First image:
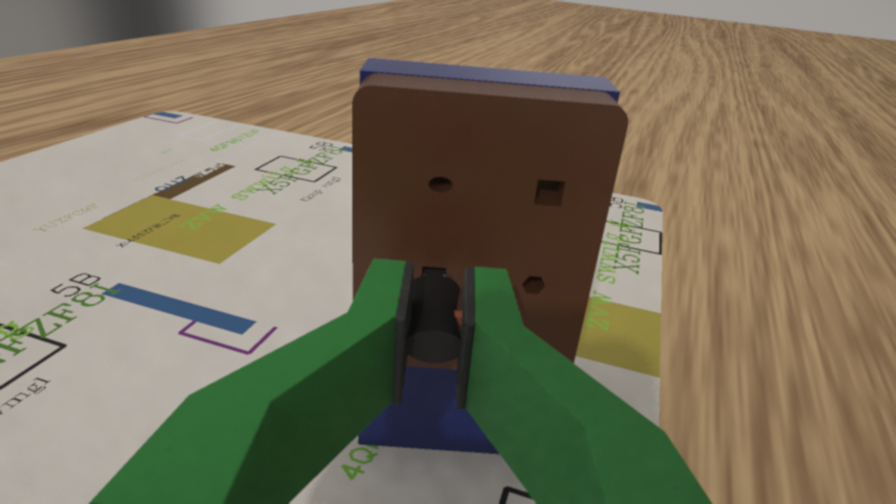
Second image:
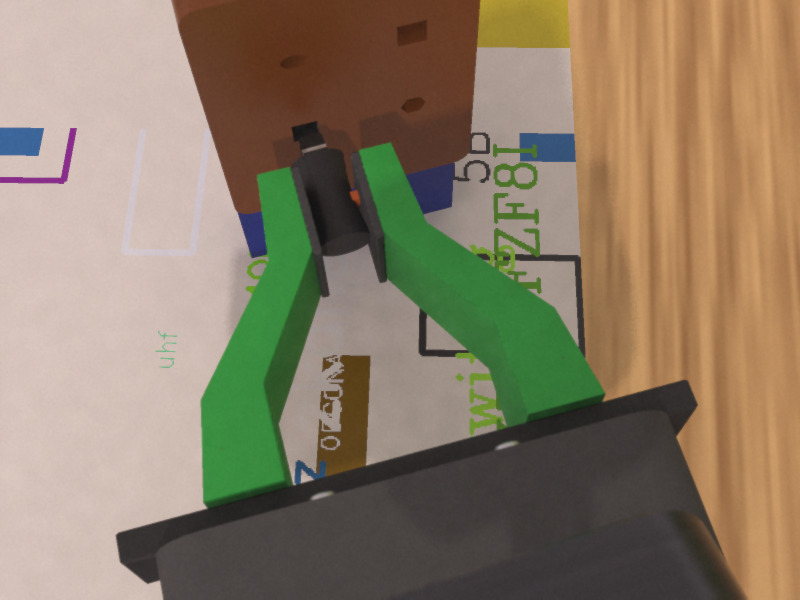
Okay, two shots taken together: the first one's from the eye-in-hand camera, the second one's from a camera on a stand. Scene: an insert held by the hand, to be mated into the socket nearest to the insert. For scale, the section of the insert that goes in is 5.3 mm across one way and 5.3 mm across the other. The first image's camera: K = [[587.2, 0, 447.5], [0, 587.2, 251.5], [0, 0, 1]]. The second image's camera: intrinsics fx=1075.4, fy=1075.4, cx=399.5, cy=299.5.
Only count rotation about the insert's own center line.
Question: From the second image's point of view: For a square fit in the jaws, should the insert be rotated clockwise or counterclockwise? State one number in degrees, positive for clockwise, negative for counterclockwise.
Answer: 0

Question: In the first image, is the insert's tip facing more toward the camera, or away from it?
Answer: away
